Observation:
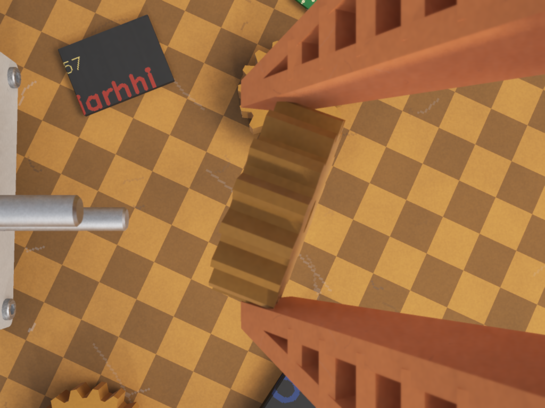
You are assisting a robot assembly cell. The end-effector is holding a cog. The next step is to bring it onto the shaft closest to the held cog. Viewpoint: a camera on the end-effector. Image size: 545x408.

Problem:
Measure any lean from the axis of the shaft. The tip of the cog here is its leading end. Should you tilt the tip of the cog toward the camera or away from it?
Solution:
toward
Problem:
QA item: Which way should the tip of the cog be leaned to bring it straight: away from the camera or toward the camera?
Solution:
The tip should be leaned 7° toward the camera.
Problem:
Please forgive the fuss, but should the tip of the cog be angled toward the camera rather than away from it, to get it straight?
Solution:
Yes
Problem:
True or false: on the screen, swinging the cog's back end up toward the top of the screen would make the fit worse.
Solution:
False
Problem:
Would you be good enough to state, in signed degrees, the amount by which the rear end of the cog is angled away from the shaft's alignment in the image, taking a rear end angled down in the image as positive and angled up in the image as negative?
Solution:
+20°
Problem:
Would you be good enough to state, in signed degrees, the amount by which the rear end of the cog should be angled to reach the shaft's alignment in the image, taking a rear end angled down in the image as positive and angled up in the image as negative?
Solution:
-20°
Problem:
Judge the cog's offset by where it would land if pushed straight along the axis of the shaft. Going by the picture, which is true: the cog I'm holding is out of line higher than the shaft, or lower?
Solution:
higher
